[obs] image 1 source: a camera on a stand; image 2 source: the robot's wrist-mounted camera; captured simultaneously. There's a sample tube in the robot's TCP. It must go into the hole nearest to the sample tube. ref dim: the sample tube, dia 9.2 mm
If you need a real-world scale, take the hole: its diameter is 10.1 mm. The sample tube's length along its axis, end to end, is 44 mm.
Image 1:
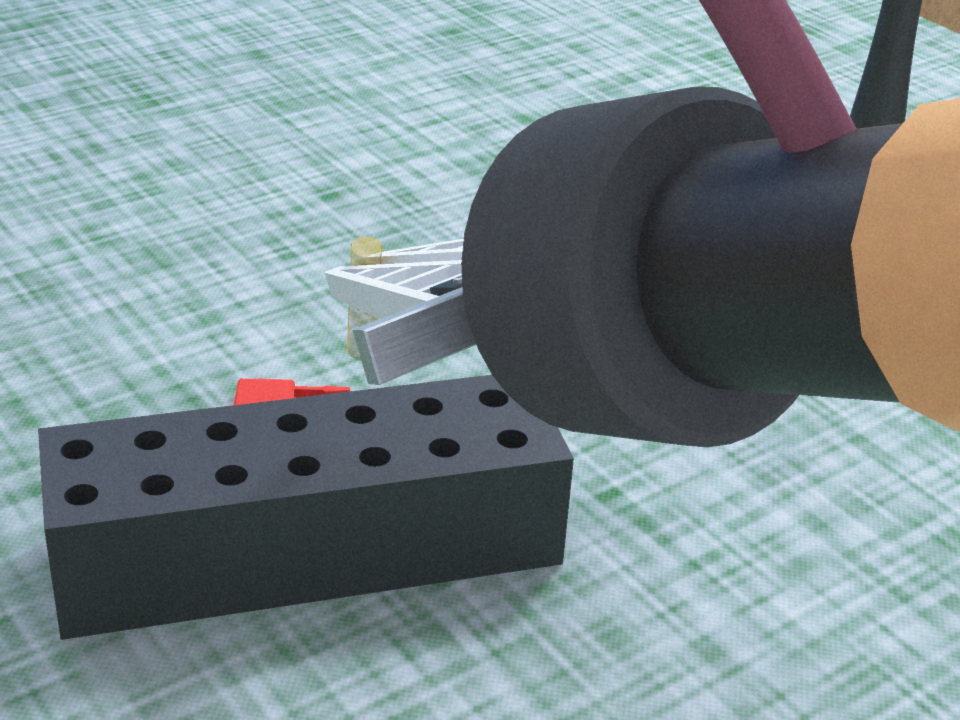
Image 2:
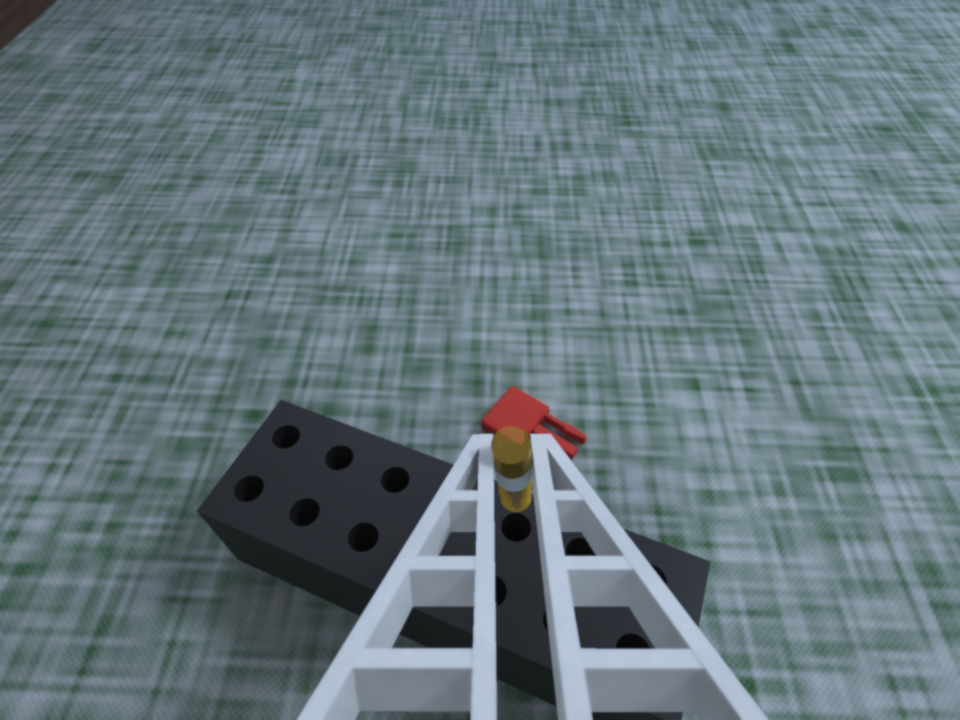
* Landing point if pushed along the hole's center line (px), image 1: [361, 419]
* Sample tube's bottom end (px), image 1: [361, 350]
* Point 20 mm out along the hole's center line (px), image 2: [519, 500]
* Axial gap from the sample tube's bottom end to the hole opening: 2.7 cm
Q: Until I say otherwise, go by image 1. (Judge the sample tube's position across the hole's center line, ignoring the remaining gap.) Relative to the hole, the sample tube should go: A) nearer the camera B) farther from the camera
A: B
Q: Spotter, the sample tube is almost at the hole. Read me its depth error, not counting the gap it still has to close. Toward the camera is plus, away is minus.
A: +3 mm
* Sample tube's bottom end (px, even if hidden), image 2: [515, 497]
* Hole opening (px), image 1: [360, 414]
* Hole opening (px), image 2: [516, 527]
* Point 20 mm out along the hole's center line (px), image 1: [360, 364]
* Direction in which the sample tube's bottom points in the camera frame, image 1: [-0.09, 0.70, 0.71]
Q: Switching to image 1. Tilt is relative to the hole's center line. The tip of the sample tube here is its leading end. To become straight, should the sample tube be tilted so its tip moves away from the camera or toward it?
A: It should be tilted so its tip moves toward the camera.
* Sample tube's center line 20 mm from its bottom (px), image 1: [363, 304]
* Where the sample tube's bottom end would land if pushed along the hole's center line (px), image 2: [512, 534]
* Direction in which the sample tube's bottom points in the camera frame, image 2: [0.08, 0.47, 0.88]
